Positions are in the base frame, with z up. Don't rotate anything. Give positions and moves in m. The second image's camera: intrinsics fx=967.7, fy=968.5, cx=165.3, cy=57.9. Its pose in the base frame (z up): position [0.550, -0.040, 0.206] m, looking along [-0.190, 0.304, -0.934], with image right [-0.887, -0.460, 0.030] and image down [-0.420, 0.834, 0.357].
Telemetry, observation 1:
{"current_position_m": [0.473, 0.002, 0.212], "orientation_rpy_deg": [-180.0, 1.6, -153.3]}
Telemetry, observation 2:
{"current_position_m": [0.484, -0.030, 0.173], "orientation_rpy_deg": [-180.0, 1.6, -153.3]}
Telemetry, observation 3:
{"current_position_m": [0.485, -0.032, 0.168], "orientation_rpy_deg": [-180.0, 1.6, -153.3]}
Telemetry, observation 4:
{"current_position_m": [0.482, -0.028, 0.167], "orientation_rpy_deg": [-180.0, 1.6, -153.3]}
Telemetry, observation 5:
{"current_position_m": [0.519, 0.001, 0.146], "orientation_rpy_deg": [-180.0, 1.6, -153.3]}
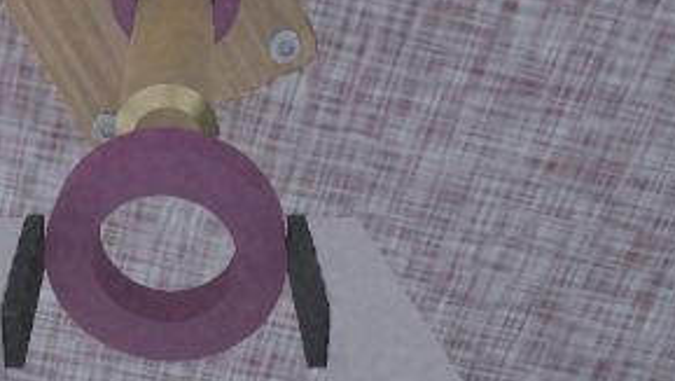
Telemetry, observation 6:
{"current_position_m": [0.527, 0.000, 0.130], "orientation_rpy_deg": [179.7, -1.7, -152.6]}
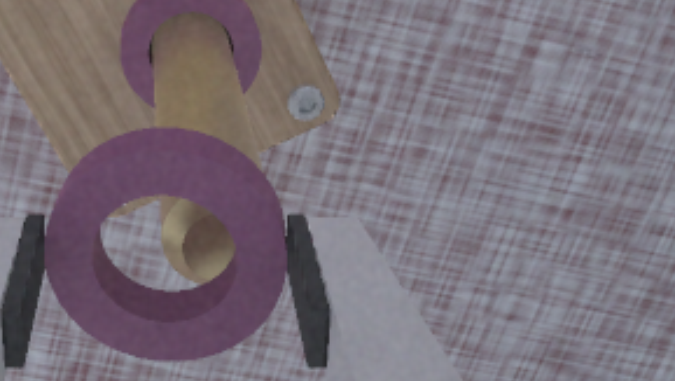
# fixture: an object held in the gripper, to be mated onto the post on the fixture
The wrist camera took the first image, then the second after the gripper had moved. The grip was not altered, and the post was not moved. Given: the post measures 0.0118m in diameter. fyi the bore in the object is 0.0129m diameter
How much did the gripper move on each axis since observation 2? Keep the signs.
[0.043, 0.030, -0.043]
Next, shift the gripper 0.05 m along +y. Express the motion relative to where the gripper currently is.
[0.000, 0.050, 0.000]
